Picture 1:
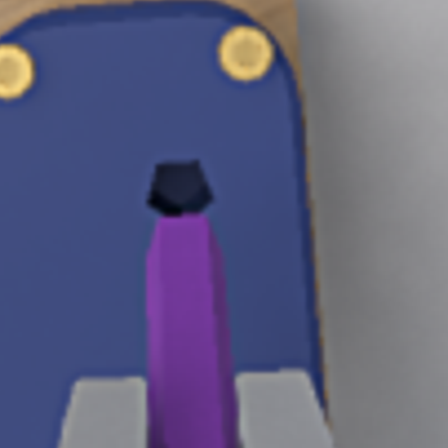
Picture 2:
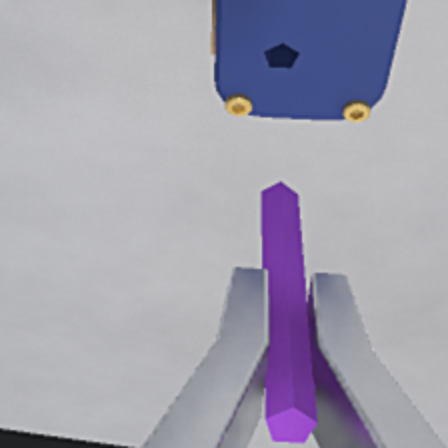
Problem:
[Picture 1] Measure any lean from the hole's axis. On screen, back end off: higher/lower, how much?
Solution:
Lower, 20°
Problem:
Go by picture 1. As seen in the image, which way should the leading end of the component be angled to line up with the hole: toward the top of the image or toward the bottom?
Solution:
bottom
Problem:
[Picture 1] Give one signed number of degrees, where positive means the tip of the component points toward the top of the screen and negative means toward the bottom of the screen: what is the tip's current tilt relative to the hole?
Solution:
20
